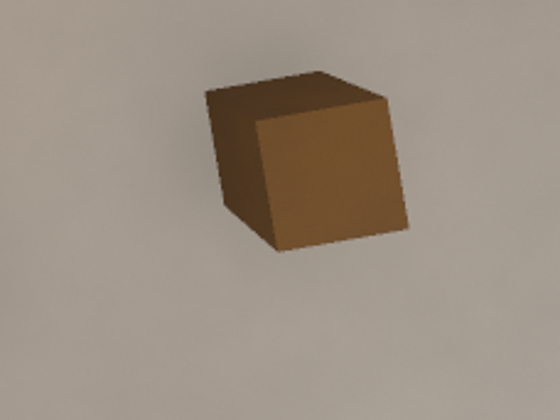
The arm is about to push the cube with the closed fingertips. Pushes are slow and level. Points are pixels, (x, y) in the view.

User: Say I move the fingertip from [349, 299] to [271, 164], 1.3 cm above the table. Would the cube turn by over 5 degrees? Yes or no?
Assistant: Yes
